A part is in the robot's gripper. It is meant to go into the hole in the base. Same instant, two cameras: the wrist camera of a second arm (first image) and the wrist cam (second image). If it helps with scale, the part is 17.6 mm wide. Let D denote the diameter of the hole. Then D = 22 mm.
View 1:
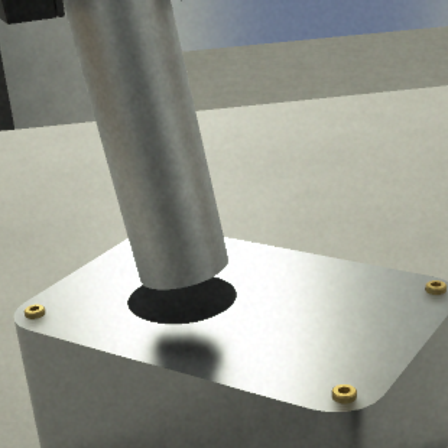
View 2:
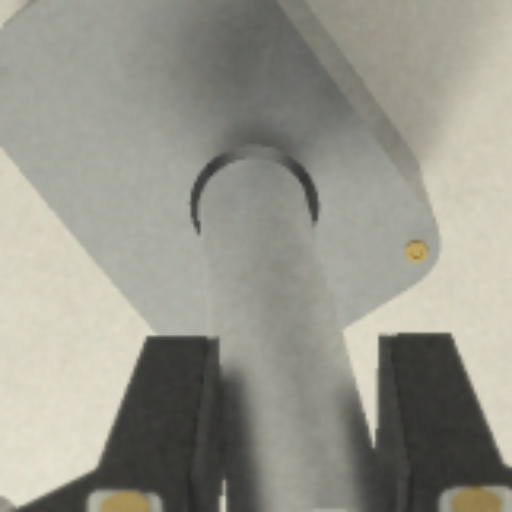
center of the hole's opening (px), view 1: (182, 297)
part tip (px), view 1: (184, 269)
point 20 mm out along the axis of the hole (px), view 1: (172, 203)
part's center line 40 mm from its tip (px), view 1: (131, 58)
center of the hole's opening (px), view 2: (254, 207)
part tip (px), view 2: (252, 207)
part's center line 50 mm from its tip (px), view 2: (286, 397)
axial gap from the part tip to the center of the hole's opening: 7.6 mm
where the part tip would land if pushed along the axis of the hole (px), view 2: (254, 190)
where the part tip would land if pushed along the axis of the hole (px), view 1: (187, 303)

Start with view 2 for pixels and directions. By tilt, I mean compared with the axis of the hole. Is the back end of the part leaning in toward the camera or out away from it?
away

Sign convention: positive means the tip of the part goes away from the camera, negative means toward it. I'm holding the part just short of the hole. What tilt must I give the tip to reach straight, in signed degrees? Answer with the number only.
5

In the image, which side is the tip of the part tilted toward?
Left

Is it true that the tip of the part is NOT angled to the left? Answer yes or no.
no

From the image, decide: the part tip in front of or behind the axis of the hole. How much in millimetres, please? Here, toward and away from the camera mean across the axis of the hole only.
in front, 3.1 mm

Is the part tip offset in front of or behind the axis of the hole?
in front

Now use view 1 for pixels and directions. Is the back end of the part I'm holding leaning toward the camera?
No.
